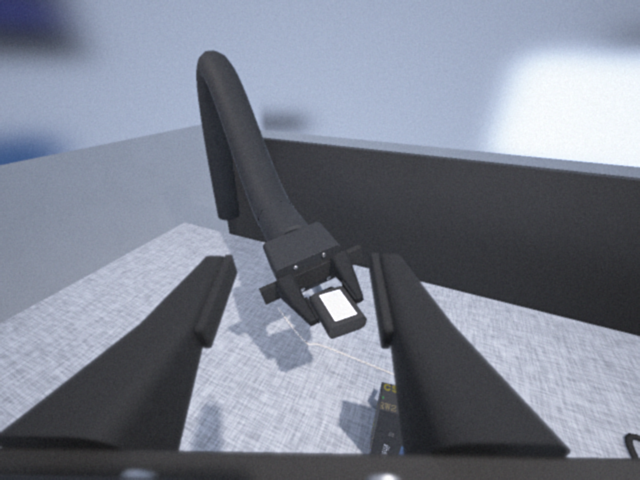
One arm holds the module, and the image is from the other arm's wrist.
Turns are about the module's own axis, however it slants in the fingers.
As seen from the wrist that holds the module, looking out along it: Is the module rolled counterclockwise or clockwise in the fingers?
counterclockwise

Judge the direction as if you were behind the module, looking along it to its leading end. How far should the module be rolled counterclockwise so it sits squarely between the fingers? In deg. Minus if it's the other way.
-13

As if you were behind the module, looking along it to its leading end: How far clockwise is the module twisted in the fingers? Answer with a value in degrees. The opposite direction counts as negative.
-13

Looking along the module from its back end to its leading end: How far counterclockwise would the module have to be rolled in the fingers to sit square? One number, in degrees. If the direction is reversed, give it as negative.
-13
